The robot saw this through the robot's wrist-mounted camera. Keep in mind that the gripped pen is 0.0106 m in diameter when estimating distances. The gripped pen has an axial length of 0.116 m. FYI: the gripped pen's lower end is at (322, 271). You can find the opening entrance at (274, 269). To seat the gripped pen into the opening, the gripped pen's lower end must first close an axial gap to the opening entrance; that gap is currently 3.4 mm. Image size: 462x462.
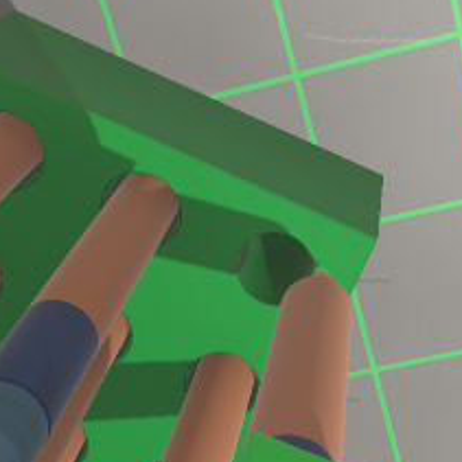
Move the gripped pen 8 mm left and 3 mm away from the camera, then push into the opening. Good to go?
No. Tilt the gripped pen's tail end 6° away from the camera, pivoting on its leading end. Then make that move, and push it straight in.
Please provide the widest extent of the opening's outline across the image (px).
78 px
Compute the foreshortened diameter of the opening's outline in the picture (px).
72 px
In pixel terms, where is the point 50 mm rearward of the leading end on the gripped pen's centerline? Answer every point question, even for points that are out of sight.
(305, 375)
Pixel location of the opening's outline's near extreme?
(283, 234)
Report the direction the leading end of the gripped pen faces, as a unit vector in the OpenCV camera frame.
[0.07, -0.35, 0.93]
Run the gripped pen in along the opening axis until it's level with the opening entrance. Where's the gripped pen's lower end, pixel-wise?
(324, 264)
